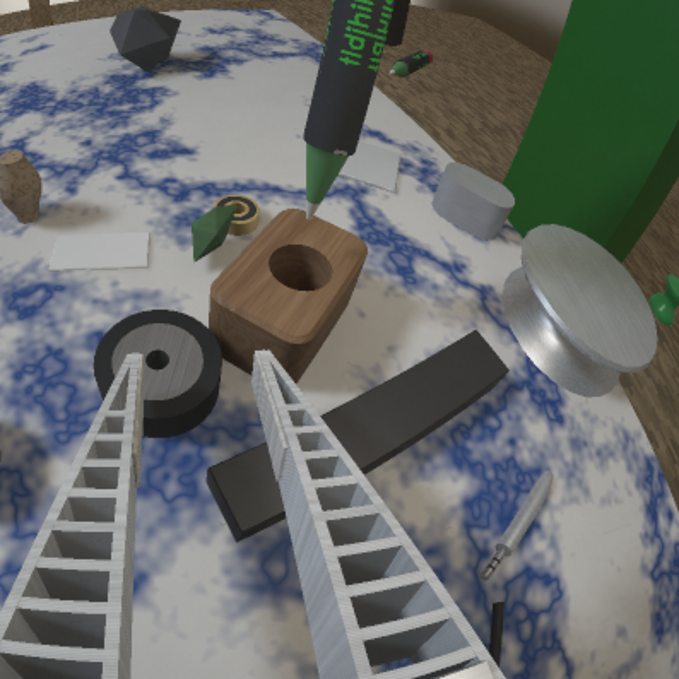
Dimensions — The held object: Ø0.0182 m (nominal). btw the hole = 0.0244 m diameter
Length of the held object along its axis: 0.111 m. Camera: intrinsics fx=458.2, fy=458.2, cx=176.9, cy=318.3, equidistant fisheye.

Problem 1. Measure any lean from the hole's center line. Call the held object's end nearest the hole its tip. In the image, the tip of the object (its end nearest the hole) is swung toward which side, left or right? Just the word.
left

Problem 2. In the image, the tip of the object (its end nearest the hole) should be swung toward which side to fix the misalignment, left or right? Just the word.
right

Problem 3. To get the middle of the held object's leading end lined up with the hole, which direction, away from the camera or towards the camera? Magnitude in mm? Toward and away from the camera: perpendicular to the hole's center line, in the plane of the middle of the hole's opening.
towards, 8.4 mm

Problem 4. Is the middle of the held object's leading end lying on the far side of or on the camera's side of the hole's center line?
far side

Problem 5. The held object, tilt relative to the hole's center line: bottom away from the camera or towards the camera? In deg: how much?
towards, 13 degrees

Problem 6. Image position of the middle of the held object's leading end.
(308, 218)

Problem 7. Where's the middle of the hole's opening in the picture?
(300, 266)

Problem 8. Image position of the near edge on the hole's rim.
(295, 289)

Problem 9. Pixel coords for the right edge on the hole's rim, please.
(332, 274)

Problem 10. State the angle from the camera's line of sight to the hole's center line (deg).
46 degrees

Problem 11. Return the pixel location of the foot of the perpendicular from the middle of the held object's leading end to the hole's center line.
(308, 233)

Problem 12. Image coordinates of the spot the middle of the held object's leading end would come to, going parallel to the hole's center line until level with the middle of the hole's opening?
(300, 251)
